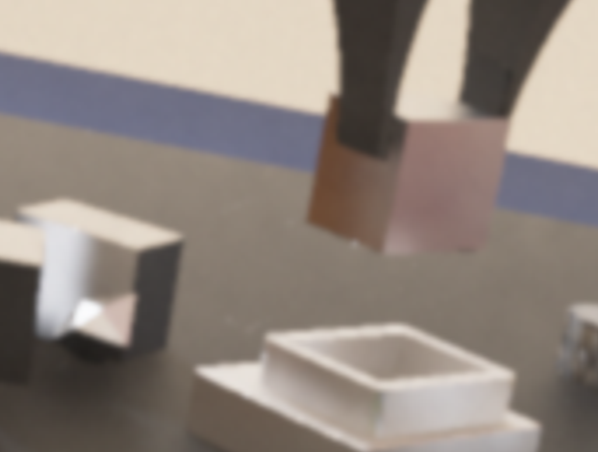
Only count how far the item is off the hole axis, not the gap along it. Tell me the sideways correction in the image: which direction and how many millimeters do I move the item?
Right, 5 mm
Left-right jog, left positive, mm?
-5 mm
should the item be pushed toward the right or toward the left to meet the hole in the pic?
toward the right
